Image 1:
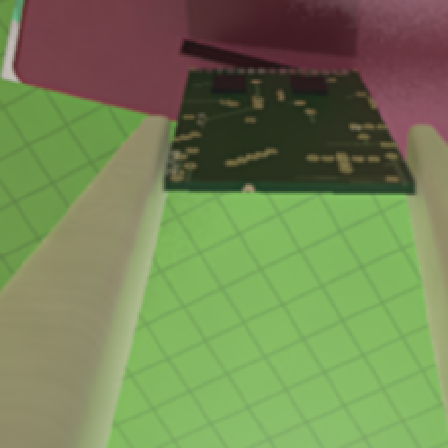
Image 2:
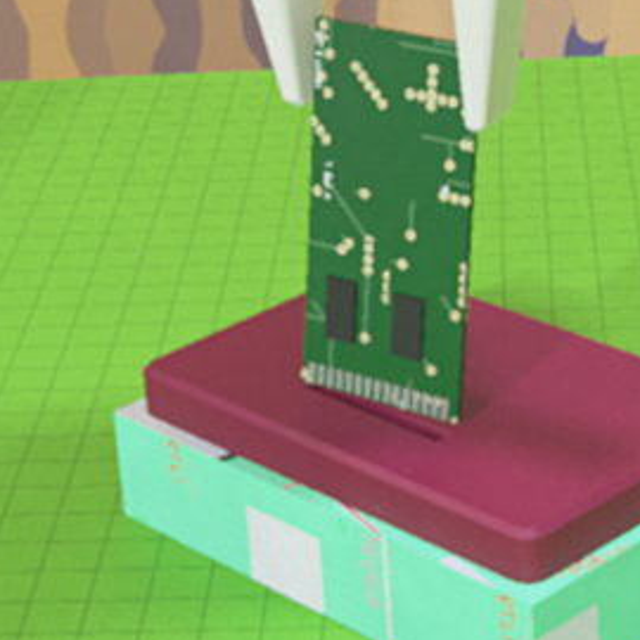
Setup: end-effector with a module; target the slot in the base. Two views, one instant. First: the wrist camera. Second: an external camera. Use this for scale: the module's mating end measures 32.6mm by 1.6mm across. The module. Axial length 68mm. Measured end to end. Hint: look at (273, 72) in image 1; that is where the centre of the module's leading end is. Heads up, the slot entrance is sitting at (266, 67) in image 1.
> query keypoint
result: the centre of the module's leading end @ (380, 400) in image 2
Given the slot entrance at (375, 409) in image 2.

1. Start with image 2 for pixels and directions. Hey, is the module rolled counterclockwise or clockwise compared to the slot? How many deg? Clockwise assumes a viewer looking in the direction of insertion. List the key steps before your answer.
Across its leading end, its midline runs from (304, 379) to (458, 422)
Matched to the slot, that would run from (318, 374) to (446, 428)
So it's rolled about 13° counterclockwise
So: counterclockwise, 13 degrees

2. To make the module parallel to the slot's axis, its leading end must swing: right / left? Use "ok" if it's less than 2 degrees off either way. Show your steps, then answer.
Leading end at (380, 400)
50 mm back along its center line: (393, 131)
If it were straight, that would be at (364, 139)
The difference has a component of 29.5 px right
At about 5.82 px/mm, that's 29.5 / 5.82 = 5.1 mm
Its back end leans asin(5.1 / 50) = 6° that way, so its leading end points left
So: right

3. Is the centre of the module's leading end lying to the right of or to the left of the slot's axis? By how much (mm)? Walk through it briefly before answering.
Leading end at (380, 400), slot at (375, 409)
Gap along the axis ≈ 2.2 mm
Pushed straight in, it lands at (381, 411)
Its miss has a component of 5.6 px right
Scale that way ≈ 5.57 px/mm
Offset = 5.6 / 5.57 = 1.0 mm
So: right, 1.0 mm

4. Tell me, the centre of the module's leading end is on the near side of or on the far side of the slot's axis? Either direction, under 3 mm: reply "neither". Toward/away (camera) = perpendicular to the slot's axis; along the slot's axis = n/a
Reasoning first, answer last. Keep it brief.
Image 2: leading end at (380, 400), slot at (375, 409)
Image 1: leading end at (273, 72), slot at (266, 67)
Let g be the gap along the axis, d the offset away from image 2's camera, and s the offset to the right in image 2
s ≈ 1.0 mm
In image 2 it looks 1.5 mm out along the axis: 0.89 g + 0.45 d = 1.5
In image 1 it looks 0.9 mm out along the axis: 0.33 g - 0.77 d - 0.55 s = 0.9
Solving: g = 2.2 mm, d = -1.0 mm
So: neither

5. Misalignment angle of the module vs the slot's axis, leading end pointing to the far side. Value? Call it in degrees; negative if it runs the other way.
-5
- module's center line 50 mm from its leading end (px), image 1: (284, 147)
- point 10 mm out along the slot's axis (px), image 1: (265, 85)
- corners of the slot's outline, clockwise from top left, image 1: (183, 39), (352, 81), (348, 94), (180, 53)
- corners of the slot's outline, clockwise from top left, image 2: (304, 385), (316, 379), (449, 434), (437, 440)
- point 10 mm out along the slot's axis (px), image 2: (372, 359)
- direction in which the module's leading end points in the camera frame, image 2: [-0.03, 0.95, 0.31]
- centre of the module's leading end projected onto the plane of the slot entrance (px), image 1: (273, 68)
